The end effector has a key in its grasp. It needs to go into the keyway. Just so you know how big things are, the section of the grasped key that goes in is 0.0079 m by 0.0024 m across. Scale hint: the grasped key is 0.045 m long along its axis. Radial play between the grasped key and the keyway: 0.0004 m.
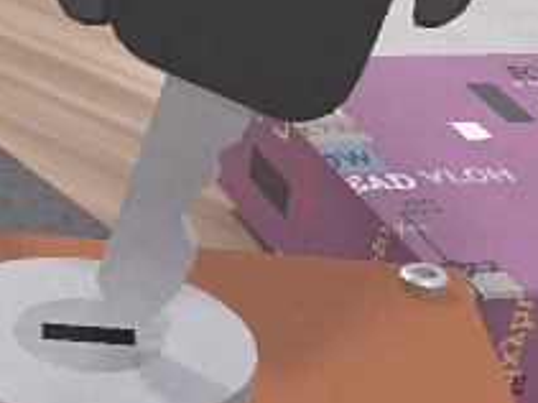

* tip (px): (128, 321)
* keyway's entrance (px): (88, 334)
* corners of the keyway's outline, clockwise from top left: (41, 323), (134, 330), (136, 346), (42, 339)
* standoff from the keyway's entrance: 1.9 mm
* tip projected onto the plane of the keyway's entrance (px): (126, 340)
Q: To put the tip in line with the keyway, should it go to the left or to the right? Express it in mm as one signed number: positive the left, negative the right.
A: +3.5
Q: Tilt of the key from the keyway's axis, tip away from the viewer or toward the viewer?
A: toward
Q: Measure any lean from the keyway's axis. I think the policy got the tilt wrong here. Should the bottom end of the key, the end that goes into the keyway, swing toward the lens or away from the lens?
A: away
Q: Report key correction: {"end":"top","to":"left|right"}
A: {"end":"top","to":"left"}
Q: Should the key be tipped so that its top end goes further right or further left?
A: left
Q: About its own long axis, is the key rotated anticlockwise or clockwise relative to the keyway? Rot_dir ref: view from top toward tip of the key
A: clockwise
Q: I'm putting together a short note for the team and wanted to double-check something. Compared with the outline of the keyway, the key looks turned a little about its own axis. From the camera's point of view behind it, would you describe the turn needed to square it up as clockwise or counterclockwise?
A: Counterclockwise
